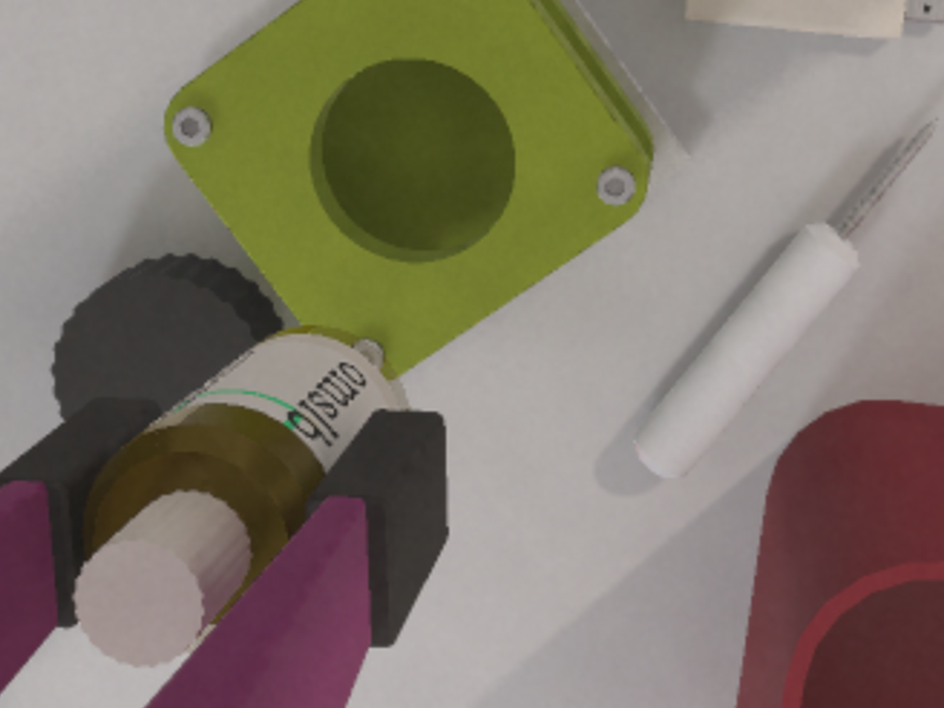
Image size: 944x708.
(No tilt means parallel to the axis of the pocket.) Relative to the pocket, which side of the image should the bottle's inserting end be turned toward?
Left
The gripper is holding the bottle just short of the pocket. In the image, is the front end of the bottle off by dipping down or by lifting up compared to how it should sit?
down
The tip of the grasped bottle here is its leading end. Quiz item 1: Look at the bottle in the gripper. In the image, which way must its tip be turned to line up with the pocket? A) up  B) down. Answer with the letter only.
A
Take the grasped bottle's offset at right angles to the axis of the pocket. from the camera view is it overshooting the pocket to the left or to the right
to the left
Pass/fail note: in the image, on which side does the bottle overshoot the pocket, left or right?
Left
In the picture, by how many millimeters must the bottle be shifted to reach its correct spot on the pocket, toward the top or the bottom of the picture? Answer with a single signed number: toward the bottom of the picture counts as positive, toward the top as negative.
-22.4 mm
